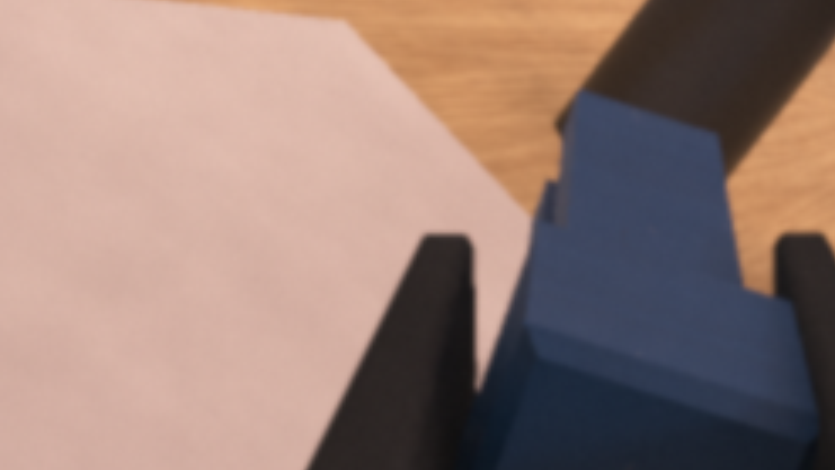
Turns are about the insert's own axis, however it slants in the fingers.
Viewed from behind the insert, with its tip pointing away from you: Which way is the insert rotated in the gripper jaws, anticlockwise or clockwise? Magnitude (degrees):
Clockwise, 19 degrees
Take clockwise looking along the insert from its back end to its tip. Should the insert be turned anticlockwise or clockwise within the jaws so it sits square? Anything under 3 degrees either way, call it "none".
Anticlockwise
